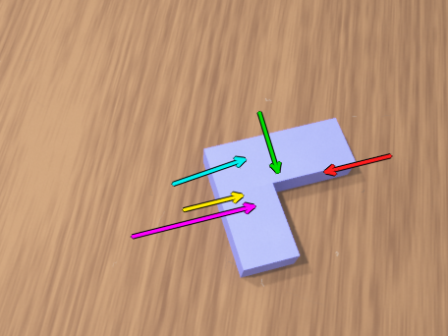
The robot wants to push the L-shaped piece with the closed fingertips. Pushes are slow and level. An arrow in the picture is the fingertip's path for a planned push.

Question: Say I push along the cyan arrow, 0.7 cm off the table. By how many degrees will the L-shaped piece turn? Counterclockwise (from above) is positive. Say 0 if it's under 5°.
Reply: -22
